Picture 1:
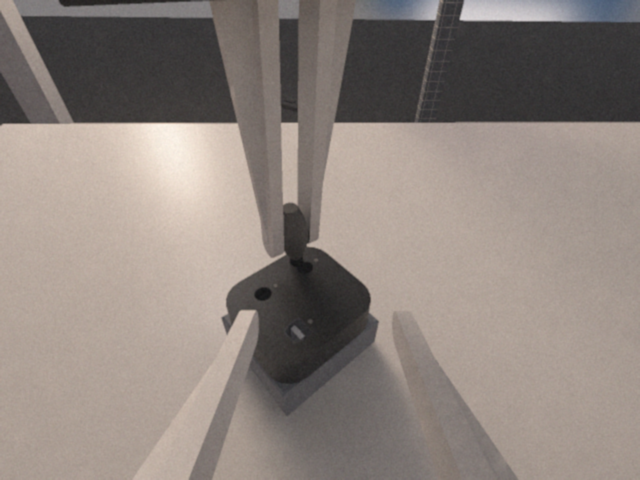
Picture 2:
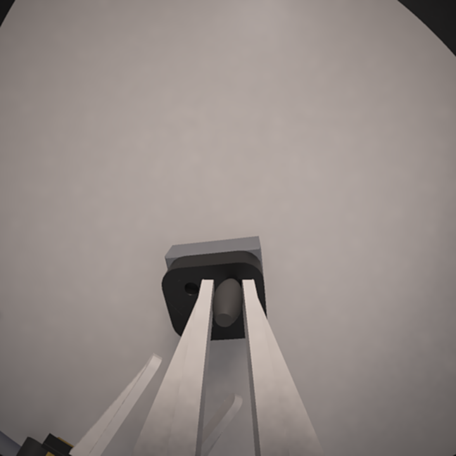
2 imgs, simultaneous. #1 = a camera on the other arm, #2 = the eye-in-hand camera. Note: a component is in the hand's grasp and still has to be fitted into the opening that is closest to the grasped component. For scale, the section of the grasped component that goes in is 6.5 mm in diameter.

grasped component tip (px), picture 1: (296, 262)
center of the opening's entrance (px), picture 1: (305, 267)
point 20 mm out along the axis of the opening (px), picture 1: (304, 236)
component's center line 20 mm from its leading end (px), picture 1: (292, 232)
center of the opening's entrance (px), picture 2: (236, 285)
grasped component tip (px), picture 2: (232, 279)
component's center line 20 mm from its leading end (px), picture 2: (227, 301)
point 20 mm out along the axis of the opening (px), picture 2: (235, 306)
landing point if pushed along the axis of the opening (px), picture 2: (232, 278)
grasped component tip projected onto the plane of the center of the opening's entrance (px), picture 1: (296, 264)
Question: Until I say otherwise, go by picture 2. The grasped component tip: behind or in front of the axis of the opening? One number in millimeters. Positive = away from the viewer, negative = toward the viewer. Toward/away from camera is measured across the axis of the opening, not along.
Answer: -3.9
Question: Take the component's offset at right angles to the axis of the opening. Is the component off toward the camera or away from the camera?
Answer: toward the camera
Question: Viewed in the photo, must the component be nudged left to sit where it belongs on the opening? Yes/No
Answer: No
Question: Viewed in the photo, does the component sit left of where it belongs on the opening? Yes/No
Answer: Yes
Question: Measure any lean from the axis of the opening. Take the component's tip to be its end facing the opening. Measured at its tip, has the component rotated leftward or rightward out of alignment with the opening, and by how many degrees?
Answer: Rightward, 3.1°
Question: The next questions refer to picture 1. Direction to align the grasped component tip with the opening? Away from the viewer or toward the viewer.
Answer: toward
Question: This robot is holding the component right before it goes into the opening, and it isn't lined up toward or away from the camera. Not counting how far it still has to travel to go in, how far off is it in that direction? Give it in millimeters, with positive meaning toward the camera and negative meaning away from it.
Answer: -2.4 mm
